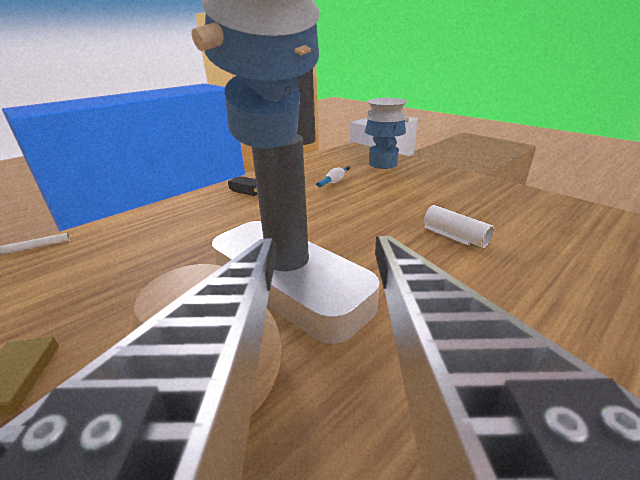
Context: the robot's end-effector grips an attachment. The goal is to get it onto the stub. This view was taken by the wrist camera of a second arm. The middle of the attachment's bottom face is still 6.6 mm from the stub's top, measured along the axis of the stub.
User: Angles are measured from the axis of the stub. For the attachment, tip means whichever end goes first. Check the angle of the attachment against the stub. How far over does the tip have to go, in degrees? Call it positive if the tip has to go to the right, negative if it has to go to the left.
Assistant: +5°
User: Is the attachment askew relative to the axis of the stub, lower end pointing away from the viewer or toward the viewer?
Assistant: Away
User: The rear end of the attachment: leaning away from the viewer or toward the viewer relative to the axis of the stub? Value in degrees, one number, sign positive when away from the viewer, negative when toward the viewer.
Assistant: -25
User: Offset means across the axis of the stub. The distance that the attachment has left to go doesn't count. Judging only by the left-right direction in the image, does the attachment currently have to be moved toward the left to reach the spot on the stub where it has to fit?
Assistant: No
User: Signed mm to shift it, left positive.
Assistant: -5.5 mm
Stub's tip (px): [276, 139]
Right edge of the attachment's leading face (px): [297, 126]
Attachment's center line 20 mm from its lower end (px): [263, 84]
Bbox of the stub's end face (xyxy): [250, 132, 302, 146]
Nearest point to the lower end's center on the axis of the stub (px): [275, 124]
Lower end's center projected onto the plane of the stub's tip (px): [264, 140]
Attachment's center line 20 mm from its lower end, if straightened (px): [258, 76]
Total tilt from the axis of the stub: 25°
